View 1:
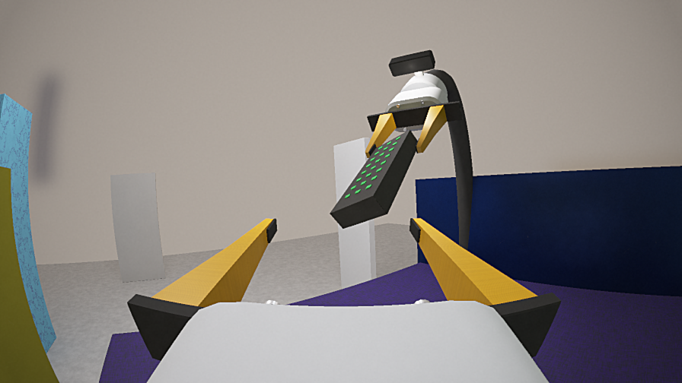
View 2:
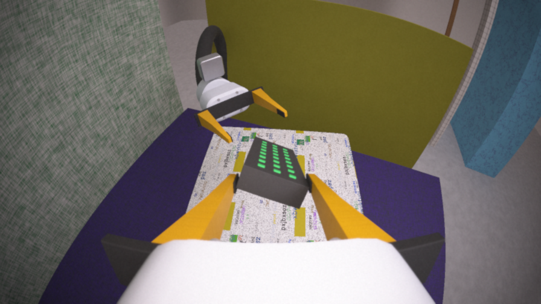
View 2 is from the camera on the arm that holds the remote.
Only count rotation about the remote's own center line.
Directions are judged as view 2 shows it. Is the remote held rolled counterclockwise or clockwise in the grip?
Clockwise
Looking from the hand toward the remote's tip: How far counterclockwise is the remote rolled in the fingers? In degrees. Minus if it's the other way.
-20
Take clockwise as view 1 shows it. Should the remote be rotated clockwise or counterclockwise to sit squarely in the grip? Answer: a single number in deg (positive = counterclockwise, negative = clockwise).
-20
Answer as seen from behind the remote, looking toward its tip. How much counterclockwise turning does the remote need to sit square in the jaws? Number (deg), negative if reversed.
20
